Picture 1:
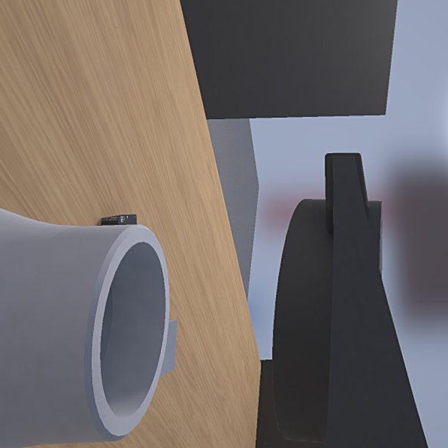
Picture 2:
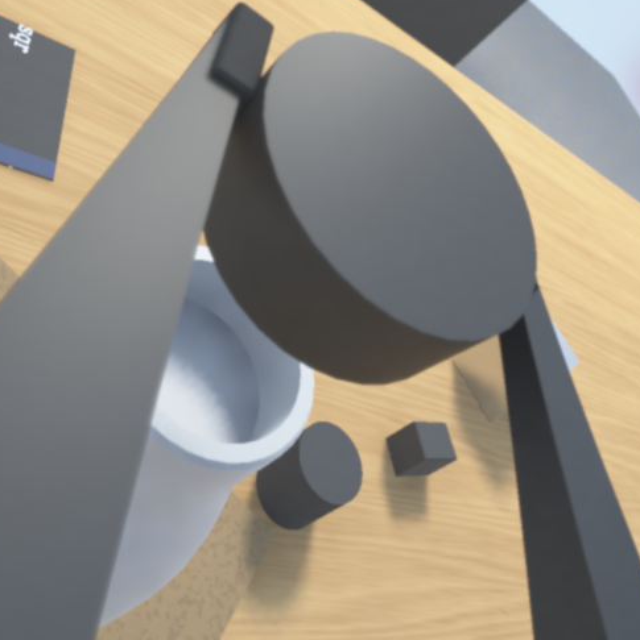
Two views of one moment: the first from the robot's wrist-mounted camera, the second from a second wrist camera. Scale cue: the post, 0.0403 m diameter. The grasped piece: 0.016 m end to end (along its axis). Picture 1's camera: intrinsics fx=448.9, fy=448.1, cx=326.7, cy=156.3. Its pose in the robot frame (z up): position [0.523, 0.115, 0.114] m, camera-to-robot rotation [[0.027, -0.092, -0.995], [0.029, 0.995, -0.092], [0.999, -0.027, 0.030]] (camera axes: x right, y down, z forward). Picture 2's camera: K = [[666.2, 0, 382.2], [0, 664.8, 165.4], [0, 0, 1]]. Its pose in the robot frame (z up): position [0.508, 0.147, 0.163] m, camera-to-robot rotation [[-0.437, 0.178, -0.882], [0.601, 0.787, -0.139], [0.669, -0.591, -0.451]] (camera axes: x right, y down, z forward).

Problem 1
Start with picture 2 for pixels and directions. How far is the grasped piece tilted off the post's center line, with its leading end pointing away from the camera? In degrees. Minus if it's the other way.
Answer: +10

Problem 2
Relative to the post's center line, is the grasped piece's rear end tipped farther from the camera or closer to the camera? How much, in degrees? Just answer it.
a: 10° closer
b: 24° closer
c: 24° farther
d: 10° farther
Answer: a

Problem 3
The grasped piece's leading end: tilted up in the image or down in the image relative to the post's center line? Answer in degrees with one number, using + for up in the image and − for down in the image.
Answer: +2

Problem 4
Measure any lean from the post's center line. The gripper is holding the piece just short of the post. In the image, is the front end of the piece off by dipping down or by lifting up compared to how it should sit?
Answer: up

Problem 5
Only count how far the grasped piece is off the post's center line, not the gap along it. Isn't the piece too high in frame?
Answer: Yes

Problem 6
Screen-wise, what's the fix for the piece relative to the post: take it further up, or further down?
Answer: Take it further down on the screen.
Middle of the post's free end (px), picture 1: (138, 324)
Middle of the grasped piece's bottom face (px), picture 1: (300, 309)
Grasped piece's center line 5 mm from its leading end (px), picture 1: (324, 310)
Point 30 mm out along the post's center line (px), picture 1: (286, 318)
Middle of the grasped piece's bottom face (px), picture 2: (342, 228)
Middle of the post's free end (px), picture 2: (221, 344)
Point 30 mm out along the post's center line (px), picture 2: (336, 248)
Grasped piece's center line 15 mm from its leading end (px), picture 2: (409, 176)
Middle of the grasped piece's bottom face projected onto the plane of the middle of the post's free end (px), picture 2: (217, 335)
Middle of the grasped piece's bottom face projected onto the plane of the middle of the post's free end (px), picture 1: (139, 315)
